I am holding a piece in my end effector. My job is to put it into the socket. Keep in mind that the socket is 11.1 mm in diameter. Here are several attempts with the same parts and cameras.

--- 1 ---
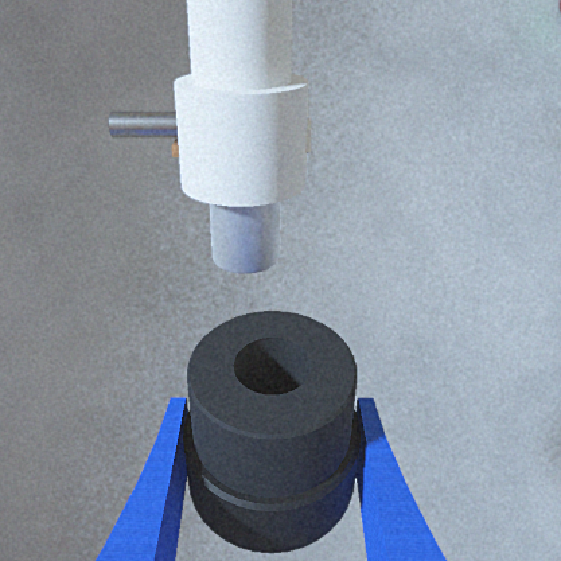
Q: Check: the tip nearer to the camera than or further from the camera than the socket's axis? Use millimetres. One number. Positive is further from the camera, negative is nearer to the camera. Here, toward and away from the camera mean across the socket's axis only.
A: 8

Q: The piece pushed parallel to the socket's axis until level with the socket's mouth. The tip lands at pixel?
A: (247, 326)

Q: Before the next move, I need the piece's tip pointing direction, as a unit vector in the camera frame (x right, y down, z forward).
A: [0.00, 0.91, 0.40]

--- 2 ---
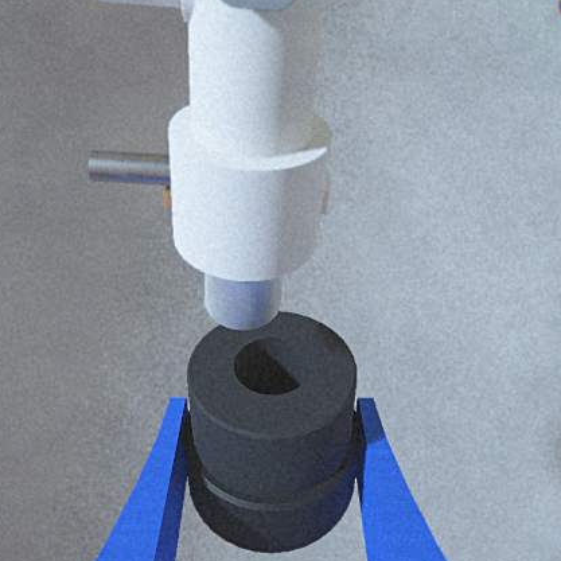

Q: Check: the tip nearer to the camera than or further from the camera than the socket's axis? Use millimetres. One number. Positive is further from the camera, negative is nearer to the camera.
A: -1

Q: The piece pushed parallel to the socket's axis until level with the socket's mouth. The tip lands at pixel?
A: (245, 372)

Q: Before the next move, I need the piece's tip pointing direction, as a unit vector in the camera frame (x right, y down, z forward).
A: [-0.07, 0.81, 0.58]

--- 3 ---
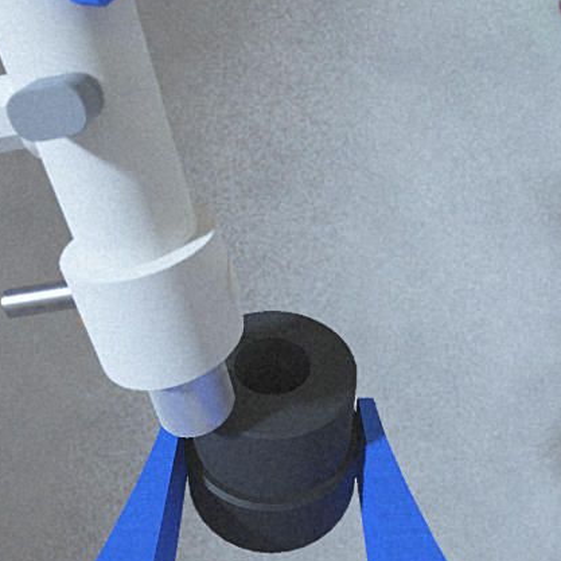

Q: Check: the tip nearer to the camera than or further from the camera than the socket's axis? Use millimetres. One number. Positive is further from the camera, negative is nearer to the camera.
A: -8

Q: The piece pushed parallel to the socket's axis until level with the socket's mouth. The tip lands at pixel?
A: (199, 418)

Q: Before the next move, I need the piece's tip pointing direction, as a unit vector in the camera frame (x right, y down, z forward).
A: [0.18, 0.88, 0.45]

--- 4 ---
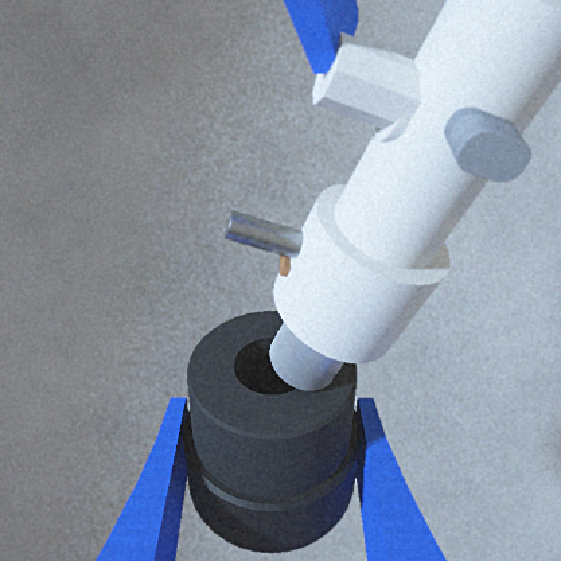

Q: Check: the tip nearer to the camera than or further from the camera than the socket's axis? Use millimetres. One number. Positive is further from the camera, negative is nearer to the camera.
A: -1

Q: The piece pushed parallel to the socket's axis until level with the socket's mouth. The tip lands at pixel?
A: (300, 371)

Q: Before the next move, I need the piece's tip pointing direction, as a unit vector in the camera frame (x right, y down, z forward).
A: [-0.36, 0.75, 0.56]

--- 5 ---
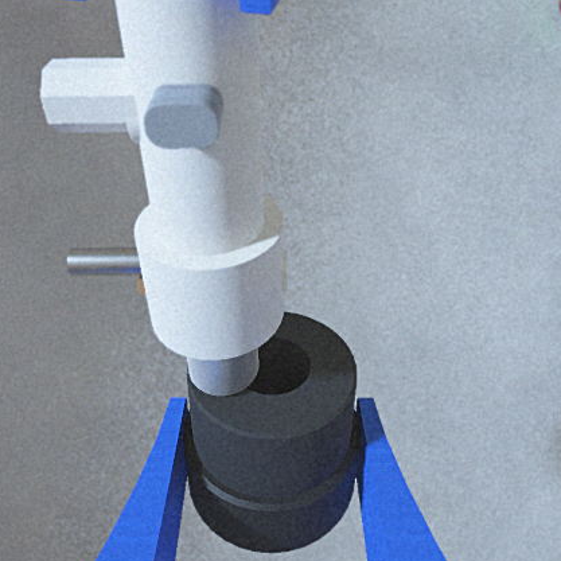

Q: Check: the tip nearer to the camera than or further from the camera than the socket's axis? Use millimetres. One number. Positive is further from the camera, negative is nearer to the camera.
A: -1

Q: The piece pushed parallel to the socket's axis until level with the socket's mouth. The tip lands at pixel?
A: (224, 373)

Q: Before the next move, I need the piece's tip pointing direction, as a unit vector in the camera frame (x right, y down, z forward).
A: [0.01, 0.82, 0.57]

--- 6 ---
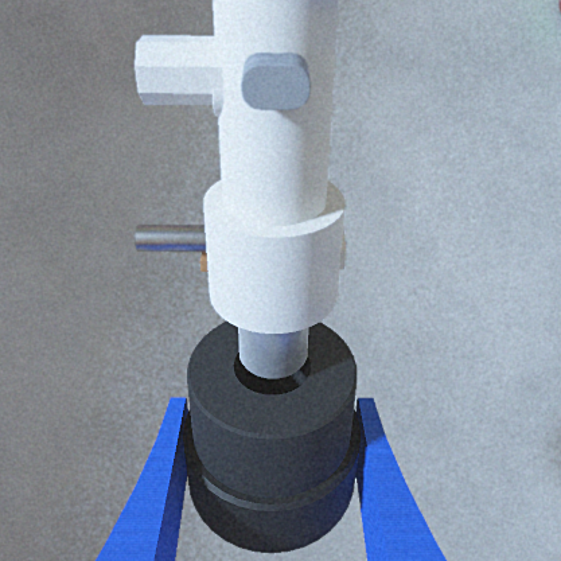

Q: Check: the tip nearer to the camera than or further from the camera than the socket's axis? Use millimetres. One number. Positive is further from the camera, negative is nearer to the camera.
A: 0

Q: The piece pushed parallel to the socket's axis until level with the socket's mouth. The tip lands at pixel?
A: (273, 363)

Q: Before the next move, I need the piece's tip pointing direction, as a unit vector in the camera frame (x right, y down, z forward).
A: [-0.01, 0.86, 0.51]

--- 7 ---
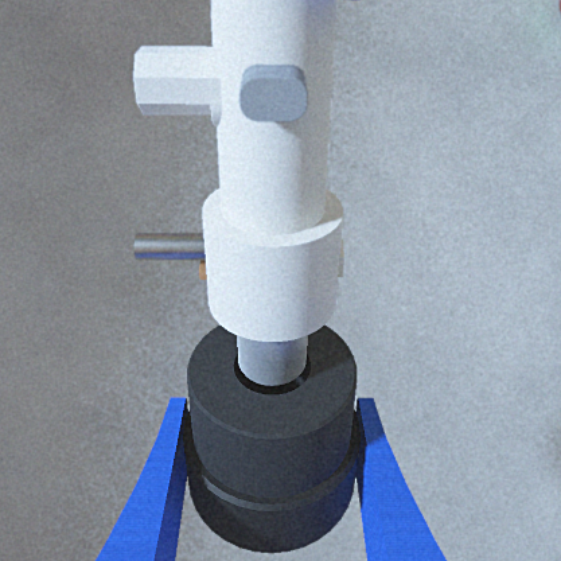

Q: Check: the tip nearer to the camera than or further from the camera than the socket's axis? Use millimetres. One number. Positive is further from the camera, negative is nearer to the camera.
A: 0

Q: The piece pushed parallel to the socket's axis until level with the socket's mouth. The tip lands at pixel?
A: (272, 364)

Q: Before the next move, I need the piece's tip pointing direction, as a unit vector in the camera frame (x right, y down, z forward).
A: [-0.01, 0.86, 0.51]
